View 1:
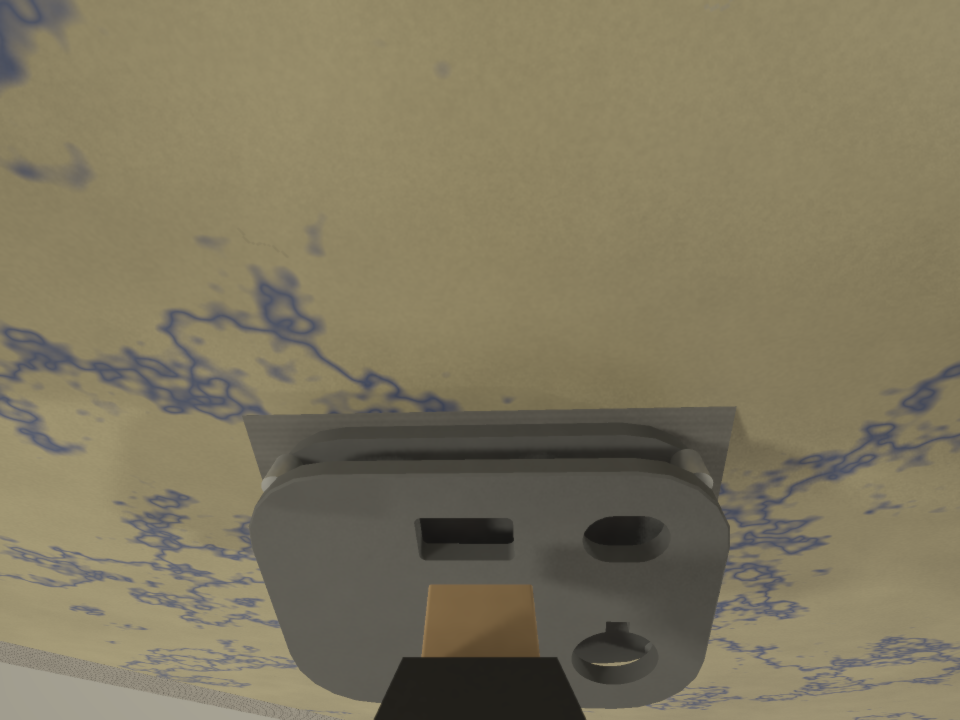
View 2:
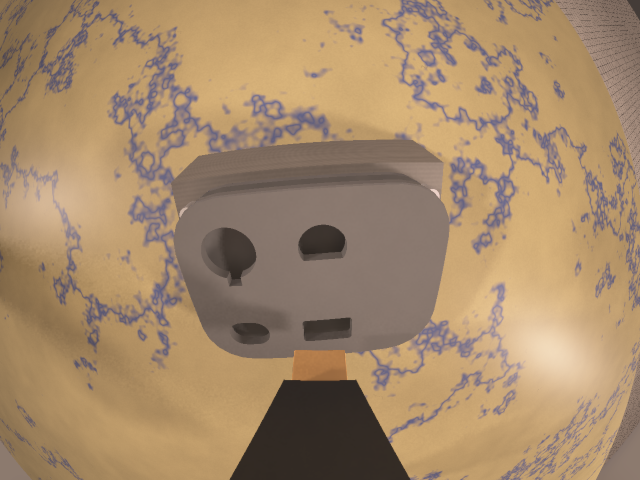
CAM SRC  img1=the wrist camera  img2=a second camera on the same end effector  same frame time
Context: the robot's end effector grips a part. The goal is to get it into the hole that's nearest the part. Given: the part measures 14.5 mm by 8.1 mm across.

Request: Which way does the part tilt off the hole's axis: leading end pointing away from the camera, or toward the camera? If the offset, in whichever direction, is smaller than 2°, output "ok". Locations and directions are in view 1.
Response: ok

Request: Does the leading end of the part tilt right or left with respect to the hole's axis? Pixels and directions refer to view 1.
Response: left

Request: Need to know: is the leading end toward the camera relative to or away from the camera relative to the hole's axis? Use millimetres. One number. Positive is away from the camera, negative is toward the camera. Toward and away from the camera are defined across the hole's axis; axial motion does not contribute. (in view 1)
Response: -0.4

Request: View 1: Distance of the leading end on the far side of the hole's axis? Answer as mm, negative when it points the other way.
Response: -0.4

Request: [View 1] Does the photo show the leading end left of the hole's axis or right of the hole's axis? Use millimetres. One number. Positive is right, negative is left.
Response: 3.2

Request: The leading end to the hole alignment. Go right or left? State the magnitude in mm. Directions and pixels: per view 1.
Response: 3.2 mm left

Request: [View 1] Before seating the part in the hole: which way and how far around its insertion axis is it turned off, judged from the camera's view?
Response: clockwise 3°

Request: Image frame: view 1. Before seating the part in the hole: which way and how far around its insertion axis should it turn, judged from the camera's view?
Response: counterclockwise 3°
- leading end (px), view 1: [480, 603]
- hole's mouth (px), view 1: [464, 539]
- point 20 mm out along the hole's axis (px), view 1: [452, 657]
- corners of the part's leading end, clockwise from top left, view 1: [428, 583], [532, 583], [530, 622], [431, 622]
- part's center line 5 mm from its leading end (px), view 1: [480, 635]
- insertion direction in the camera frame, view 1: [0.06, -0.46, 0.89]
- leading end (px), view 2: [319, 358]
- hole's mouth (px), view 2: [327, 329]
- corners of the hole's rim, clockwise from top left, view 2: [301, 321], [352, 317], [351, 337], [304, 341]
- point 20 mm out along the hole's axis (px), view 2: [333, 379]
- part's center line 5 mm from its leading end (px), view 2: [319, 371]
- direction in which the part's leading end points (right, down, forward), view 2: [0.00, -0.45, 0.89]
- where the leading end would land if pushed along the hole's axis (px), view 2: [317, 330]
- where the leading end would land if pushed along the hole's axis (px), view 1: [484, 539]
